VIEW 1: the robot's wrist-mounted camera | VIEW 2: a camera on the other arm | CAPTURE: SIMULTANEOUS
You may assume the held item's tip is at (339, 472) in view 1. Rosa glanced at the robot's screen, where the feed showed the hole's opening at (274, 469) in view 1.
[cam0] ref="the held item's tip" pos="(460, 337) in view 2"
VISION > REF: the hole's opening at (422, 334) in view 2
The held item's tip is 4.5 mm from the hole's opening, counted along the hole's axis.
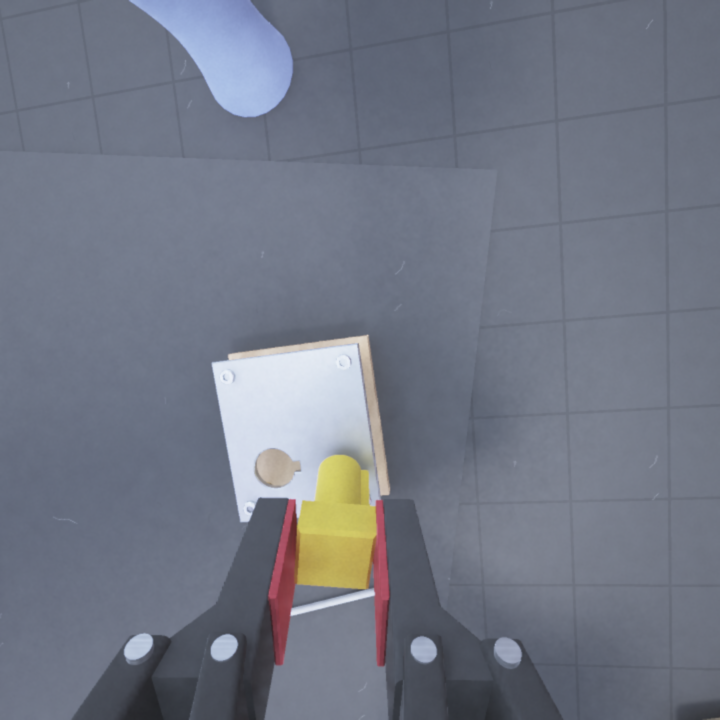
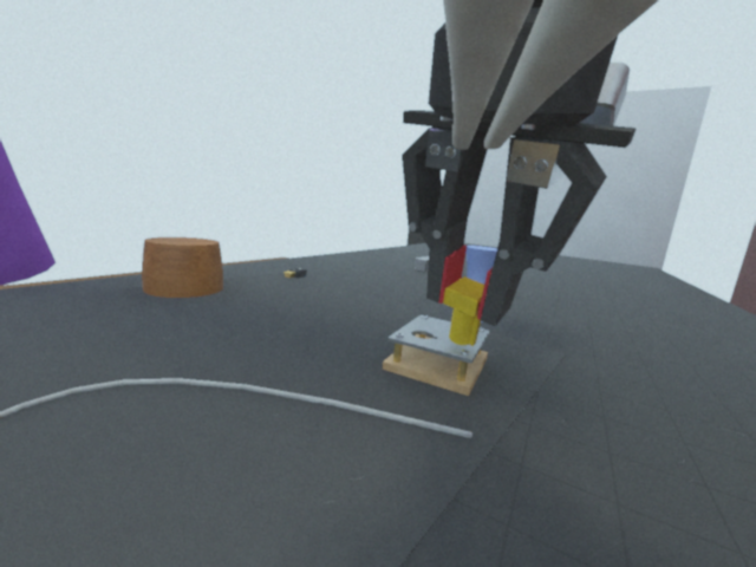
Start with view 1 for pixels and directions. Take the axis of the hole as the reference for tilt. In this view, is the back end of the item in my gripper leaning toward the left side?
No

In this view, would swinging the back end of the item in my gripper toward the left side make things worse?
No

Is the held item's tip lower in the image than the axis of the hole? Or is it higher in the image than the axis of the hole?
Higher

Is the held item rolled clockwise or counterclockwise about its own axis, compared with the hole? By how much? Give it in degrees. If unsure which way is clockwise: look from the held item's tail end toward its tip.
Clockwise, 15 deg

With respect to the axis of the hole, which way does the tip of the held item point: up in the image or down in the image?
Up

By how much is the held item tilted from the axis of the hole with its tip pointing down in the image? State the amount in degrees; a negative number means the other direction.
-16
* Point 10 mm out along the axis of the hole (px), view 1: (263, 480)
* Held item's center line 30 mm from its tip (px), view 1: (335, 543)
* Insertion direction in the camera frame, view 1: [0.14, -0.13, 0.98]
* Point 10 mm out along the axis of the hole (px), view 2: (424, 319)
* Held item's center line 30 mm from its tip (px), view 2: (468, 296)
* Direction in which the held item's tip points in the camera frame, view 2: [-0.03, 0.86, 0.50]
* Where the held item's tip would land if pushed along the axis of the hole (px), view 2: (459, 344)
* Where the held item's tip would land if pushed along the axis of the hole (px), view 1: (342, 467)

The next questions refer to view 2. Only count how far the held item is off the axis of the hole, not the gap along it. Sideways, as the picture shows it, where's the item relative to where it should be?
Too far right

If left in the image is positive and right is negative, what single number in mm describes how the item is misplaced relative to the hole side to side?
-23.4 mm
